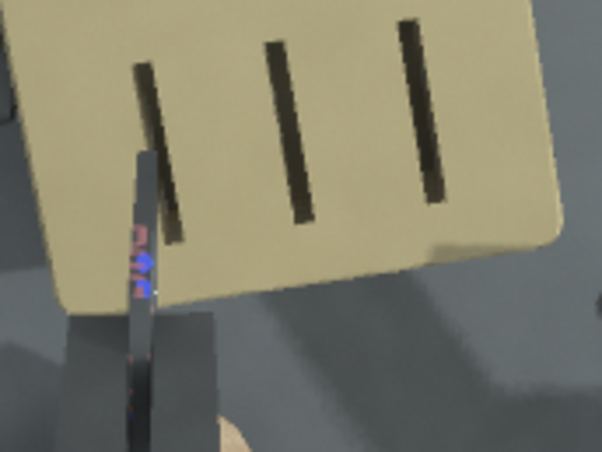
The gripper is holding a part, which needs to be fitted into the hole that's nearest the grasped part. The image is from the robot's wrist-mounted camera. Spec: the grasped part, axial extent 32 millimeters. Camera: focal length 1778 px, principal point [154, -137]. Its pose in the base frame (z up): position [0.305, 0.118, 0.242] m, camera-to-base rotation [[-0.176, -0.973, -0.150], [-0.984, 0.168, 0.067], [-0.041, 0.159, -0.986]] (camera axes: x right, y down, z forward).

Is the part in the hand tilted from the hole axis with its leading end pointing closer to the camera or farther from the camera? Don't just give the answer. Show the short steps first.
If it were straight, the part would be seen about 22° from end-on
It's seen about 27° from end-on
Its back end leans 27 - 22 = 5° farther from the camera, so its leading end points closer to the camera
Answer: closer
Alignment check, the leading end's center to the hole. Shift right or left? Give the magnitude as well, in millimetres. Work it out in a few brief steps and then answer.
Leading end at [148, 249], hole at [158, 154]
Gap along the axis ≈ 32.8 mm
Pushed straight in, it lands at [159, 154]
Its miss has a component of 1.4 px right
Scale that way ≈ 7.74 px/mm
Offset = 1.4 / 7.74 = 0.2 mm
Answer: 0.2 mm left
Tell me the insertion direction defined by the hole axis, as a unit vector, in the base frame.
[0.00, 0.00, -1.00]
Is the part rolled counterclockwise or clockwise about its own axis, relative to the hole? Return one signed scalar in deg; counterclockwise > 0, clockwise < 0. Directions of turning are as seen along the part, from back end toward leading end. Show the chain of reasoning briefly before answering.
Across its leading end, its midline runs from [138, 249] to [157, 249]
Matched to the hole, that would run from [138, 251] to [157, 248]
So it's rolled about 10° clockwise
Answer: -10
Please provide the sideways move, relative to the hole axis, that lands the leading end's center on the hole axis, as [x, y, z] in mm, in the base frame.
[0.1, 0.2, 0.0]
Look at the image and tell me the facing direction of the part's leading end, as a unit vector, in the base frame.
[0.11, 0.00, -0.99]
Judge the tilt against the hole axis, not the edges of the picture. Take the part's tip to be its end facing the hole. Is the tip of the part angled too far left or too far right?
Too far left
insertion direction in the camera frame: [0.04, -0.16, 0.99]
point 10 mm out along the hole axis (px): [154, 180]
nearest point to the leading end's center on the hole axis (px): [146, 248]
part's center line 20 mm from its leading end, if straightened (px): [139, 324]
